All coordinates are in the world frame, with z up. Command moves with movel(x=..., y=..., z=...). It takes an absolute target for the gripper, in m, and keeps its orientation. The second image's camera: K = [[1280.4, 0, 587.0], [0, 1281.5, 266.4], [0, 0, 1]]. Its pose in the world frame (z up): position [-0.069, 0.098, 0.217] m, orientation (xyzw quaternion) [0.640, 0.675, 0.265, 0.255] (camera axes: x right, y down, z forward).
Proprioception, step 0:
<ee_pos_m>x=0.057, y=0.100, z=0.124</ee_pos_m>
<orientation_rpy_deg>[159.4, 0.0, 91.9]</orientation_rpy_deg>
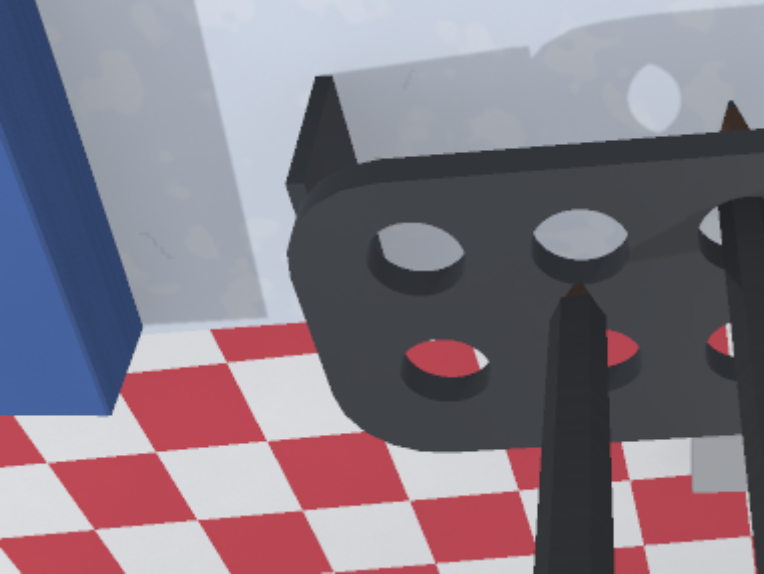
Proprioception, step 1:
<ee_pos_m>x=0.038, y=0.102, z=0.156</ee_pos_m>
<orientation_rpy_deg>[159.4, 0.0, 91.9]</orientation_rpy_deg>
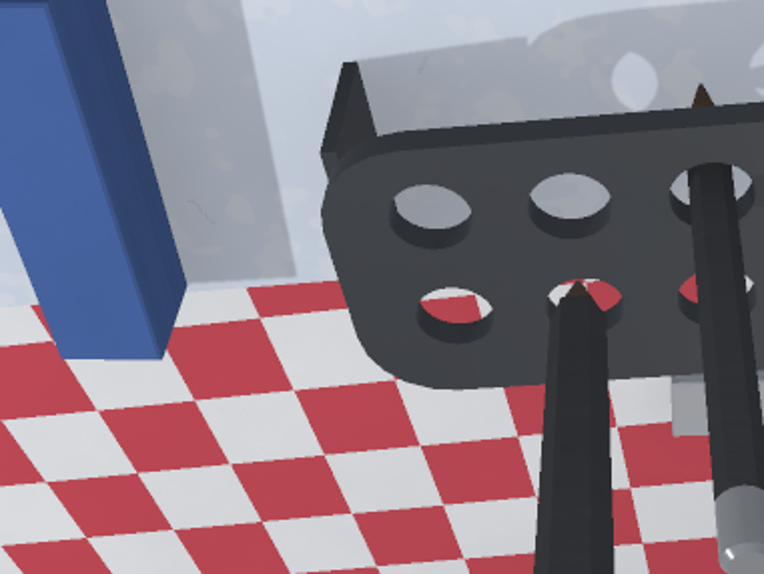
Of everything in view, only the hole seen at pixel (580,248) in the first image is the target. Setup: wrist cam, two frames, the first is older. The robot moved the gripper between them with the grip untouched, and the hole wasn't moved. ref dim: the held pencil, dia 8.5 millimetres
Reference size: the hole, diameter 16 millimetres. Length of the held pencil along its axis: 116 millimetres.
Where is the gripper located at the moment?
x=0.038, y=0.102, z=0.156

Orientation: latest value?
[159.4, 0.0, 91.9]

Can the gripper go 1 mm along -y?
movel(x=0.038, y=0.101, z=0.156)
